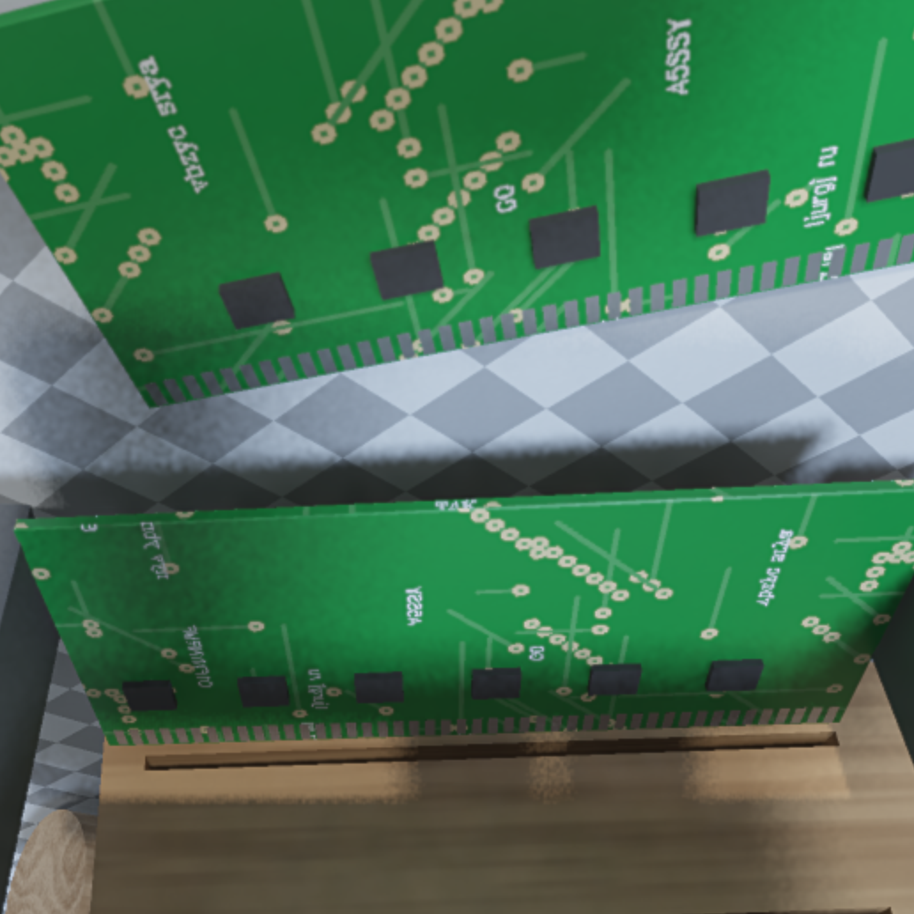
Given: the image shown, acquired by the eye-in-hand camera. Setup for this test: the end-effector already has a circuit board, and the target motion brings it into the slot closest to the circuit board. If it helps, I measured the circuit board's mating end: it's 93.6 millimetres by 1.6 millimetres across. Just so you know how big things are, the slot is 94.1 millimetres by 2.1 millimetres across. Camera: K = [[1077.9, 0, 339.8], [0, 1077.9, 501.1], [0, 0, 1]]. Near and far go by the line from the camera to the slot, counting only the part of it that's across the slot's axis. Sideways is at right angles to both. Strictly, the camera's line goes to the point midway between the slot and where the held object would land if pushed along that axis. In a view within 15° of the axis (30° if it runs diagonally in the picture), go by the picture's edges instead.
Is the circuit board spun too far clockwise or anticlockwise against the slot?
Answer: clockwise

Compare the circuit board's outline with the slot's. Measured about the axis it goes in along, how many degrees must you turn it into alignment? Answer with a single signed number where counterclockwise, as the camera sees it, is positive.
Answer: +3 degrees

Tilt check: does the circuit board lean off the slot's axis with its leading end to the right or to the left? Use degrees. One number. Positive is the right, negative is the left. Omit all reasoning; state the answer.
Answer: 8

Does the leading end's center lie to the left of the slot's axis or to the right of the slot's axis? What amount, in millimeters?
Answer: left, 4.3 mm

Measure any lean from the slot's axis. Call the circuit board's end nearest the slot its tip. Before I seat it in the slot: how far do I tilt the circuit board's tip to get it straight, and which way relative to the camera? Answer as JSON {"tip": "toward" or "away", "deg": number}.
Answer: {"tip": "away", "deg": 7}
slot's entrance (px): (495, 750)
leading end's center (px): (466, 730)
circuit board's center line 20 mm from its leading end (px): (469, 639)
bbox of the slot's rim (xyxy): [158, 731, 826, 770]
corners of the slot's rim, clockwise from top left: (159, 755), (821, 731), (826, 746), (158, 770)
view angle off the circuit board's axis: 31°
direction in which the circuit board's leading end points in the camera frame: [0.07, 0.68, 0.73]
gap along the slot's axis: 7.2 mm
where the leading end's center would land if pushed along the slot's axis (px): (460, 750)
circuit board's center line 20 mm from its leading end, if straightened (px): (486, 663)
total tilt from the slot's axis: 10°
